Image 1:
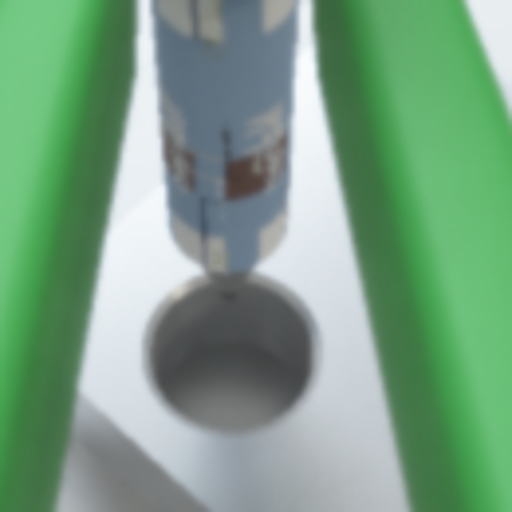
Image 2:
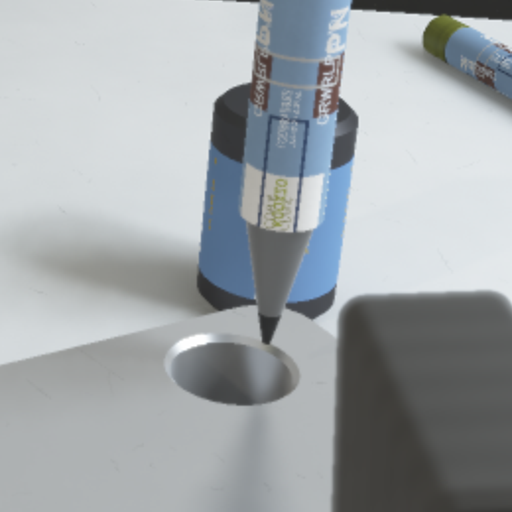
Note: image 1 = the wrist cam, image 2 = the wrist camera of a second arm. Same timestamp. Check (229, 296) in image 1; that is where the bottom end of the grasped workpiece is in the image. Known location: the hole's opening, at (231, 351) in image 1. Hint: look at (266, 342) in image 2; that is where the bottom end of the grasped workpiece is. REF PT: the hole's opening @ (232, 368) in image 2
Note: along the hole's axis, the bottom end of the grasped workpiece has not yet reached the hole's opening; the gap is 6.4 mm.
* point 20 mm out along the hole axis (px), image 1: (231, 296)
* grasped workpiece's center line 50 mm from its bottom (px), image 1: (226, 126)
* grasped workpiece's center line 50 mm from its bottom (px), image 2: (296, 81)
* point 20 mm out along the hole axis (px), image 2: (242, 270)
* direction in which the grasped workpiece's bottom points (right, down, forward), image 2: [-0.05, 0.93, 0.37]
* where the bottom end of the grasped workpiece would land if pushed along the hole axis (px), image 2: (262, 373)
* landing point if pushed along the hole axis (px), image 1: (229, 313)

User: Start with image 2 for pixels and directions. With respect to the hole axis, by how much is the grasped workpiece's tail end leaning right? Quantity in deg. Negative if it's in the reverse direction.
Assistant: -0.2

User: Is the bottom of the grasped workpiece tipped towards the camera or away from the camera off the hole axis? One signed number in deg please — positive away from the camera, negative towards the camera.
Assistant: -0.1

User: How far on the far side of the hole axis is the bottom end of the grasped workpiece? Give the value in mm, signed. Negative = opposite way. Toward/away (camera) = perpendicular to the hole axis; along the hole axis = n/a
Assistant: -0.4

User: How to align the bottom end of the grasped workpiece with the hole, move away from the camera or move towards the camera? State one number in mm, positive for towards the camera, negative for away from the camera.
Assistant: -0.4

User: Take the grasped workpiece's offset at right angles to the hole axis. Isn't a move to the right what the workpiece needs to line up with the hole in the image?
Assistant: No

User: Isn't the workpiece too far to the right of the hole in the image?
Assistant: Yes
